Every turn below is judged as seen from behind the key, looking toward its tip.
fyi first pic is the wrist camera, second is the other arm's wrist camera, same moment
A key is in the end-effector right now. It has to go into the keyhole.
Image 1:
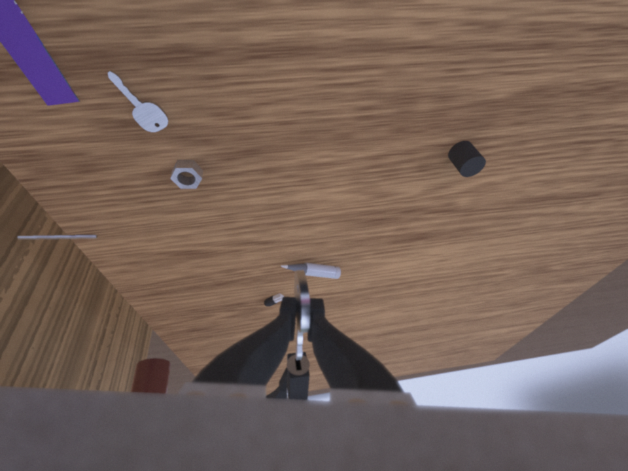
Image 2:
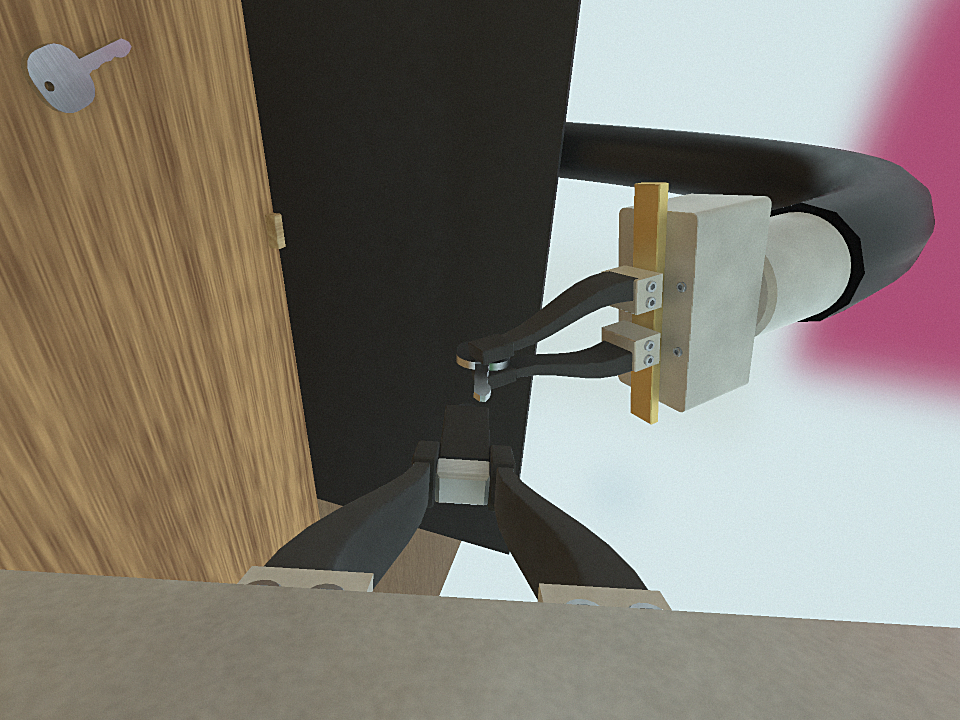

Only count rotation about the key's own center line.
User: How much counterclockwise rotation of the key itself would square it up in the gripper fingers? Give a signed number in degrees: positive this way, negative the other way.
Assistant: -10.2

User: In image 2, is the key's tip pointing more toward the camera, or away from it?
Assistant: toward

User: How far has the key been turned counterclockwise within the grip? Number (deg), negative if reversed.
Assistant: 10.2
